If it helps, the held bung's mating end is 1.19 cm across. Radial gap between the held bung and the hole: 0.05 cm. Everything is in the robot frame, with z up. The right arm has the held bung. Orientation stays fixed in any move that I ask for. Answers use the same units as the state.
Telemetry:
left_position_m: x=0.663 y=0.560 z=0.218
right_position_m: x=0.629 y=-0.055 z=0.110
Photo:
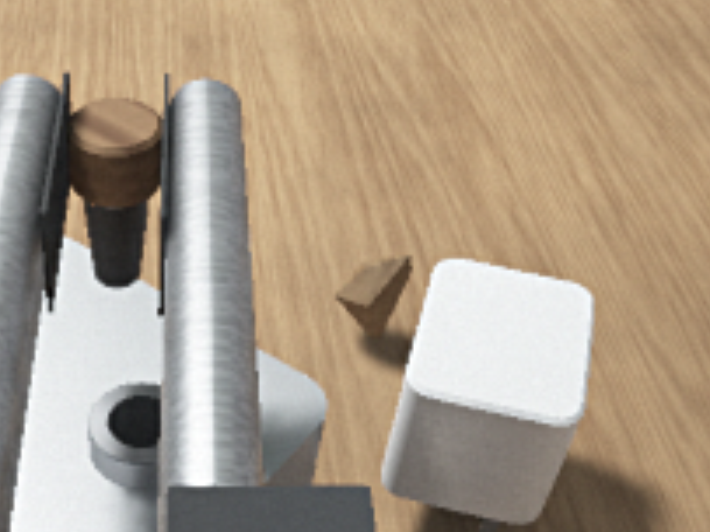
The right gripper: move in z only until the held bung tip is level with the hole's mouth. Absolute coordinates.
x=0.629 y=-0.055 z=0.092
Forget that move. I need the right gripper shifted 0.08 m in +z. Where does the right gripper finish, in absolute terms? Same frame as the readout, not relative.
x=0.629 y=-0.055 z=0.190
